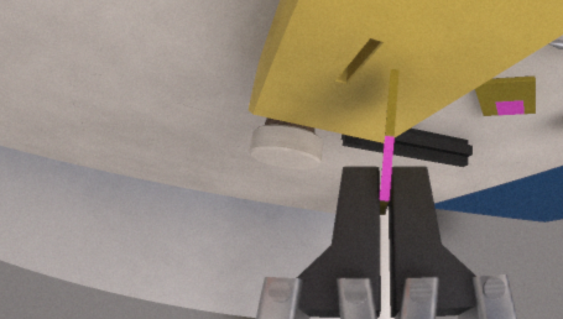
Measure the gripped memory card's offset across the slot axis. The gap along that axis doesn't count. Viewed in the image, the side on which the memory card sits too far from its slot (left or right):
Right
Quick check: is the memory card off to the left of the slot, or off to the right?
It's off to the right.
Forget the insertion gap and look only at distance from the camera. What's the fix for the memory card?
Move it toward the camera.
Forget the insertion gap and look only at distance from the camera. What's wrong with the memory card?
Too far from the camera.
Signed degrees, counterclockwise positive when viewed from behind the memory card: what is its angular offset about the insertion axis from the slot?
+23
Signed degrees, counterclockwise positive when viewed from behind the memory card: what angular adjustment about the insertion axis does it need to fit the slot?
-23
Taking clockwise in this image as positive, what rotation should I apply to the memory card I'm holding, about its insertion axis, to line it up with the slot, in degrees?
+23°
